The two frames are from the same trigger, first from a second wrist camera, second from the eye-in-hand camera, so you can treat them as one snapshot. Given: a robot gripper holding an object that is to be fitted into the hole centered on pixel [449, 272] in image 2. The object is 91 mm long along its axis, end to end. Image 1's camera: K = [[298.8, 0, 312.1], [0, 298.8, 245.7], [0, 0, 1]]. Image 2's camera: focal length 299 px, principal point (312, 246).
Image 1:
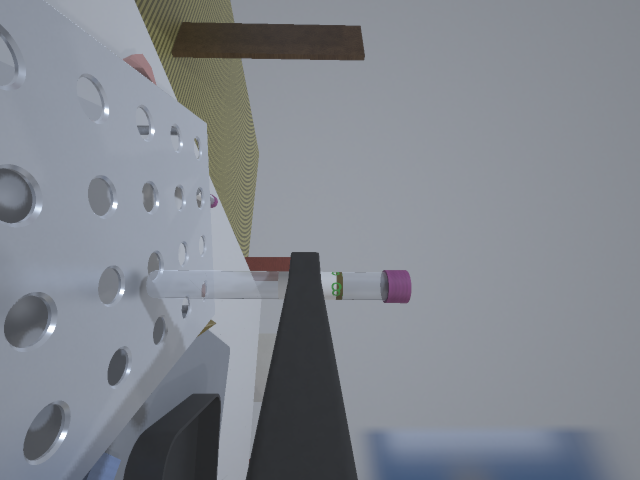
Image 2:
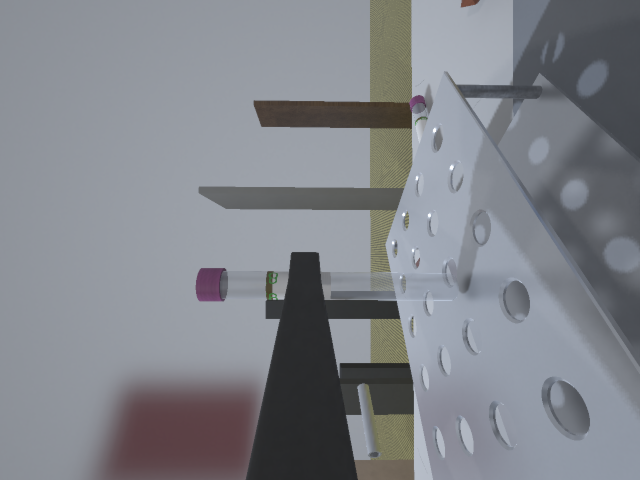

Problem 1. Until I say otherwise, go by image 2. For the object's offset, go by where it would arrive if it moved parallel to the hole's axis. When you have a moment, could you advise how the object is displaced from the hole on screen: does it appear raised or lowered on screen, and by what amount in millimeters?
Lowered, 6 mm
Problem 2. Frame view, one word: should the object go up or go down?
up
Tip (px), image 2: (452, 287)
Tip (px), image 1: (152, 283)
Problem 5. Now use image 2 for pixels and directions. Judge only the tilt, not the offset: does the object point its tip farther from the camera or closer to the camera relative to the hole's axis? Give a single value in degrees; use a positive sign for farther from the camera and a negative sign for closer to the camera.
+0.3
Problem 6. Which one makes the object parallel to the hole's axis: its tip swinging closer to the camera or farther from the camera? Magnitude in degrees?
Closer, 0.3 degrees
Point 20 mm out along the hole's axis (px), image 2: (399, 272)
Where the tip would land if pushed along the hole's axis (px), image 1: (144, 283)
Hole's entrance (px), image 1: (156, 266)
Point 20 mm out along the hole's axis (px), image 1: (208, 266)
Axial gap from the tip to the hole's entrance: 3 mm
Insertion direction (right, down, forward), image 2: [1.00, 0.00, 0.02]
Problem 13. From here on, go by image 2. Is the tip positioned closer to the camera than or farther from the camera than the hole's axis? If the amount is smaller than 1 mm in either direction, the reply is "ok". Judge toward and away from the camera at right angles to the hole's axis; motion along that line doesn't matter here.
Closer
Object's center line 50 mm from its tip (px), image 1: (293, 285)
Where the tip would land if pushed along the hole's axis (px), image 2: (460, 287)
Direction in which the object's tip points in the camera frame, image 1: [-1.00, -0.01, -0.02]
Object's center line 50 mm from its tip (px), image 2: (316, 285)
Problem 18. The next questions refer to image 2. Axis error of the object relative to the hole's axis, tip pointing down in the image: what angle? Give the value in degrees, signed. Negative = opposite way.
+0.5
